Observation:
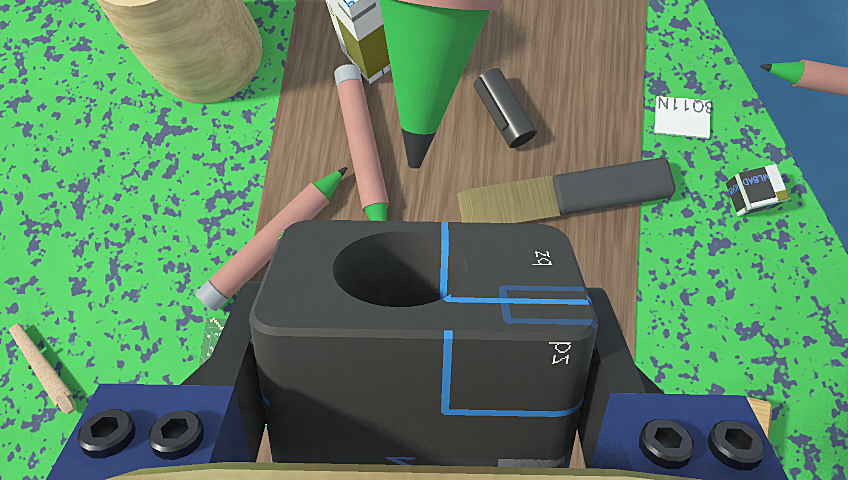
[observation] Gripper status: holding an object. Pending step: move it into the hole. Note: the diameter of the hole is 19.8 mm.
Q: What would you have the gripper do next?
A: Swing the object's back end 6 degrees left and 3 degrees towards the camera, pivoting on its leading end. Move the object 2 mm left. Then push it straight in.
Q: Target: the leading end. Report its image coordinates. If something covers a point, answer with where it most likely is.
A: [414, 166]
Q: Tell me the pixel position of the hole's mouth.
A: [400, 265]
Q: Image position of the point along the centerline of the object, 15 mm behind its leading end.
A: [428, 54]
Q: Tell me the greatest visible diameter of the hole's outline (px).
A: 135 px
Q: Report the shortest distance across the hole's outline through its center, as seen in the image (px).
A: 75 px
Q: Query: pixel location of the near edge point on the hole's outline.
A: [399, 307]
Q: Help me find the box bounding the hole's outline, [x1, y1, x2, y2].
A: [332, 231, 467, 306]
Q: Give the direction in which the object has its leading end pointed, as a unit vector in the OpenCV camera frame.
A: [-0.12, 0.87, 0.48]
